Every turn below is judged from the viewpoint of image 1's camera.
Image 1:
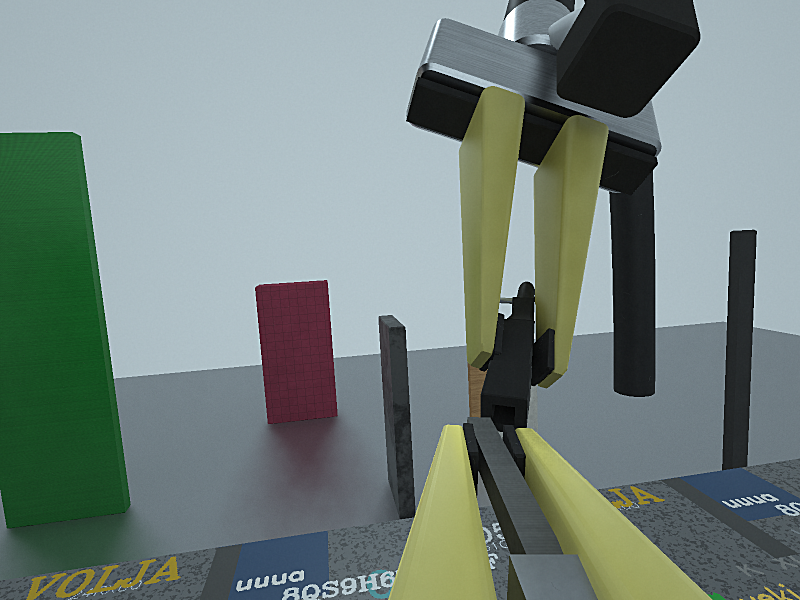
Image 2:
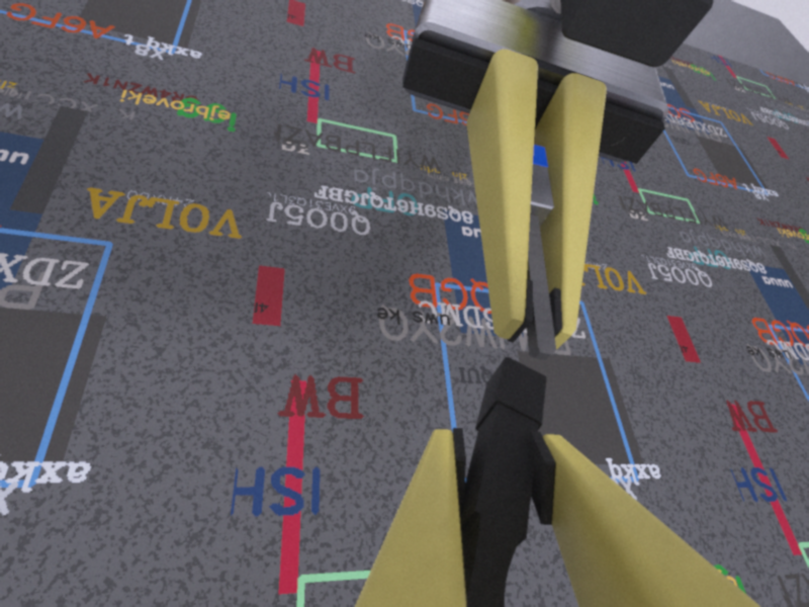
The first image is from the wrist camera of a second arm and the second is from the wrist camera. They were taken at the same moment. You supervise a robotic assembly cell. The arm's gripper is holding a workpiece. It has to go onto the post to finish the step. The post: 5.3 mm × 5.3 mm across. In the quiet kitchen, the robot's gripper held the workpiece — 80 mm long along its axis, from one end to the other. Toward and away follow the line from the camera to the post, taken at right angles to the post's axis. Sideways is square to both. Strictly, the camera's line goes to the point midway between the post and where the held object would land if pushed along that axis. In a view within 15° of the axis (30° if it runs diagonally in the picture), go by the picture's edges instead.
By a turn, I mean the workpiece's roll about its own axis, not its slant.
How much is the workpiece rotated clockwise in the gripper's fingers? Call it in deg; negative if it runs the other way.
-22
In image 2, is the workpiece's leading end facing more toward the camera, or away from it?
away
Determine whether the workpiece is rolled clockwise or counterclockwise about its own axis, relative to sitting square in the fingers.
counterclockwise
